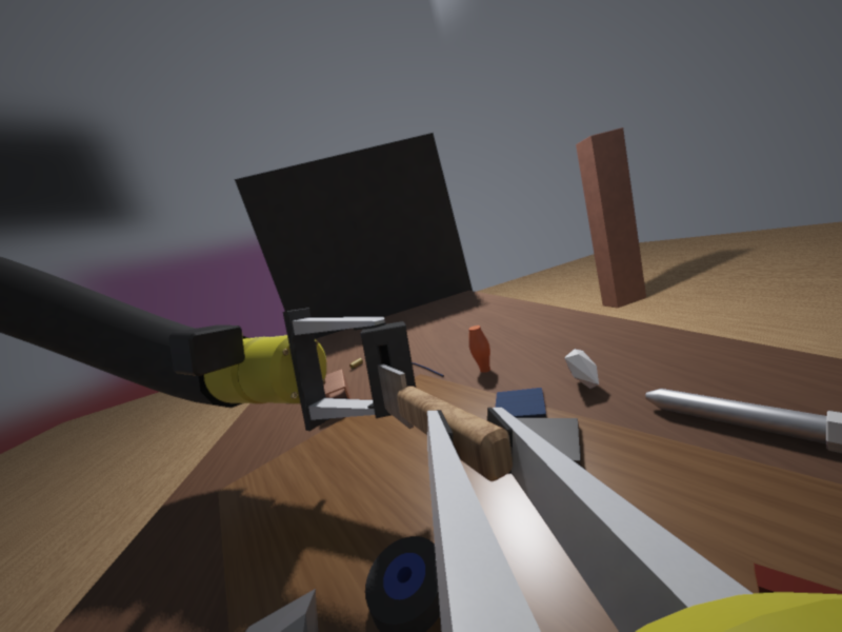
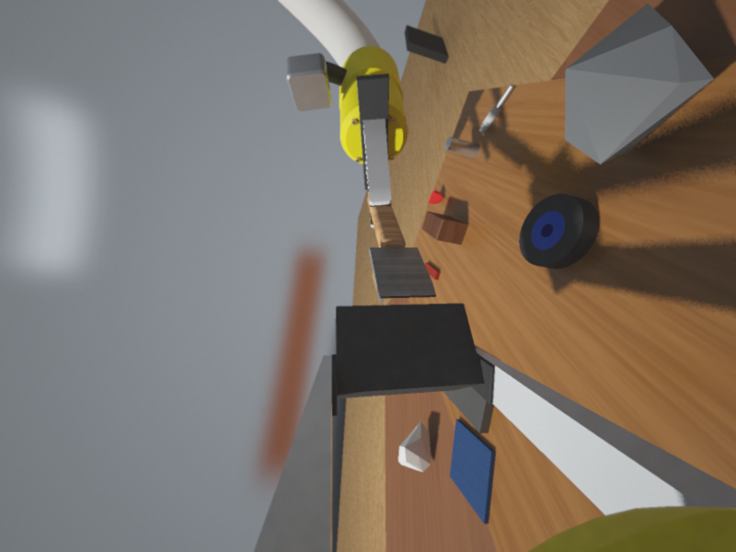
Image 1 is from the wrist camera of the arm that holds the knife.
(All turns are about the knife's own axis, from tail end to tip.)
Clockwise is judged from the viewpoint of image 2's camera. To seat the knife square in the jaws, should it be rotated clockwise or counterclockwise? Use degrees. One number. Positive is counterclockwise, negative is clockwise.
10.1
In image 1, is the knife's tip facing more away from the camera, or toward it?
away
